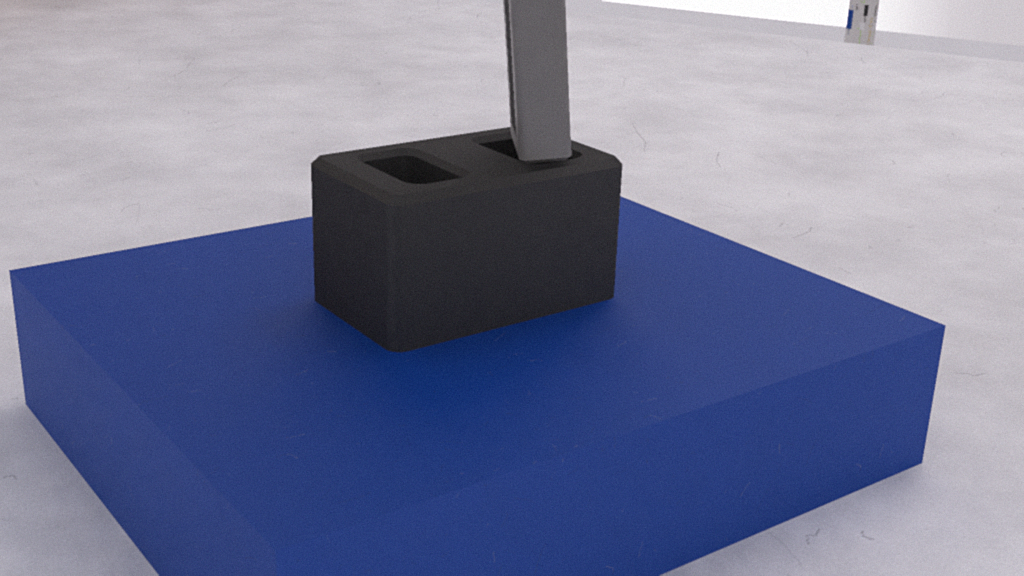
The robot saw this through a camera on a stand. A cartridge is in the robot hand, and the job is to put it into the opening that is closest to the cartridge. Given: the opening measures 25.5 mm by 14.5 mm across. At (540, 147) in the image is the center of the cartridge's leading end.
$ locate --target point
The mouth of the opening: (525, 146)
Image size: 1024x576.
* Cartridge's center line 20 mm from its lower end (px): (536, 66)
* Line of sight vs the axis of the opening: 75°
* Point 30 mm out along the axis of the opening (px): (530, 24)
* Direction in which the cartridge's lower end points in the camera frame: [0.06, 0.91, 0.42]
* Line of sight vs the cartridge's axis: 72°
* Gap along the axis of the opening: 1.1 mm
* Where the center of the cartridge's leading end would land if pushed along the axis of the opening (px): (540, 152)

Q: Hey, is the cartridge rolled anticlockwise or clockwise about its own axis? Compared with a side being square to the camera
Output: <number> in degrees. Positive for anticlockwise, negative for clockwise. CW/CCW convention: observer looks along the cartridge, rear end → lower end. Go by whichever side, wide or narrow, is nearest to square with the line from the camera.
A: 6

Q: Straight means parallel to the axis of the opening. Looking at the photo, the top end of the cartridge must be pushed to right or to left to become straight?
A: right

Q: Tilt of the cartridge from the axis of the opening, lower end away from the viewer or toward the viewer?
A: Away

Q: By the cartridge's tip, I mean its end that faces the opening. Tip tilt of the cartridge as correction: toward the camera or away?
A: As correction, the tip should be tilted 3° toward the camera.

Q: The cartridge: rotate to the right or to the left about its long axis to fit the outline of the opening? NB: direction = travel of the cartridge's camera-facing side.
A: Right

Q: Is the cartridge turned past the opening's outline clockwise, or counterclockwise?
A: clockwise

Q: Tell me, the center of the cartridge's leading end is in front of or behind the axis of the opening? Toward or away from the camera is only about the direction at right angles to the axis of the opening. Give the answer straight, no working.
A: In front

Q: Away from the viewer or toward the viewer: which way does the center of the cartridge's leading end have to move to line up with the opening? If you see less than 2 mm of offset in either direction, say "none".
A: Away
